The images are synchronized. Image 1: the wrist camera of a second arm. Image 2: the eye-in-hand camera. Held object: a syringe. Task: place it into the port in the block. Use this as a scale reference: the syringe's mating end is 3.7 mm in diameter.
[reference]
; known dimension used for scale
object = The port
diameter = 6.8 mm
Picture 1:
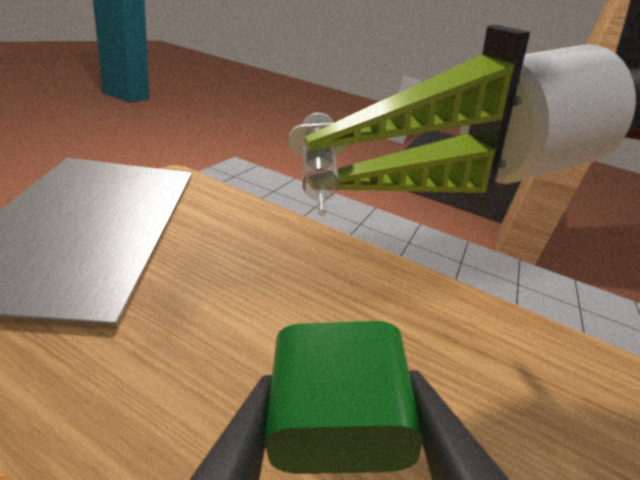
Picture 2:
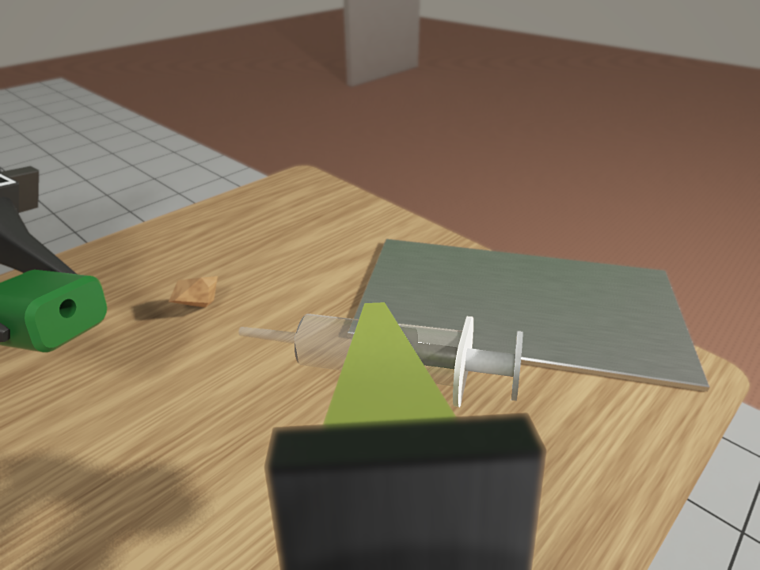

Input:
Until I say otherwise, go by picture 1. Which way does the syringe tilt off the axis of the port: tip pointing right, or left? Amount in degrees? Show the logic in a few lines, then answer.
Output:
Tip at [321, 212]
50 mm back along its center line: [319, 158]
If it were straight, that would be at [321, 157]
The difference has a component of 2.4 px left
At about 2.02 px/mm, that's 2.4 / 2.02 = 1.2 mm
Its rear end leans asin(1.2 / 50) = 1° that way, so its tip points right
So: 1 degree right

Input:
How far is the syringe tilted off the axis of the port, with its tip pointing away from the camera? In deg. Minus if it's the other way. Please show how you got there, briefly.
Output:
Tip at [321, 212]
50 mm back along its center line: [319, 158]
If it were straight, that would be at [321, 157]
The difference has a component of 0.7 px farther from the camera
At about 1.86 px/mm, that's 0.7 / 1.86 = 0.4 mm
Its rear end leans asin(0.4 / 50) = 0° that way
So: 0

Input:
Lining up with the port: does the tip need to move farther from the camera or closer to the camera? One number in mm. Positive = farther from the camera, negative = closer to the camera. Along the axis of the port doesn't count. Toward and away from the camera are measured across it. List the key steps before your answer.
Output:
Picture 1: tip at [321, 212], port at [344, 335]
Picture 2: tip at [241, 331], port at [67, 308]
Let g be the gap along the axis, d the offset away from picture 1's camera, and s the offset to the right in picture 1
s ≈ -6.0 mm
In picture 1 it looks 47.5 mm out along the axis: 0.77 g - 0.64 d - 0.02 s = 47.5
In picture 2 it looks 48.9 mm out along the axis: 0.67 g + 0.4 d - 0.62 s = 48.9
Solving: g = 65.0 mm, d = 4.1 mm
So: -4.1

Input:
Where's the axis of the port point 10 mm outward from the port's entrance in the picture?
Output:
[343, 307]

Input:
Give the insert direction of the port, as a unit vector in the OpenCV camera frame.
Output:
[0.00, 0.60, -0.80]

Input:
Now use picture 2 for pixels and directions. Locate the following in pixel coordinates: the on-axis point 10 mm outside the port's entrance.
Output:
[90, 311]

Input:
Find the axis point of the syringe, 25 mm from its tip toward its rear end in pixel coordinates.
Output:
[311, 340]

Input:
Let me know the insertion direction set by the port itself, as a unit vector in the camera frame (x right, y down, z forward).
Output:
[-0.96, -0.09, 0.28]

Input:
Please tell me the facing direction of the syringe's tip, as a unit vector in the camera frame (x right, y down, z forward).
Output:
[-0.96, -0.09, 0.26]

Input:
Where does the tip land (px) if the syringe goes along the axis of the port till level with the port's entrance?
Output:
[84, 310]

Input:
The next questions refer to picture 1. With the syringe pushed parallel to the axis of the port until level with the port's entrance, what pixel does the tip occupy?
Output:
[322, 345]
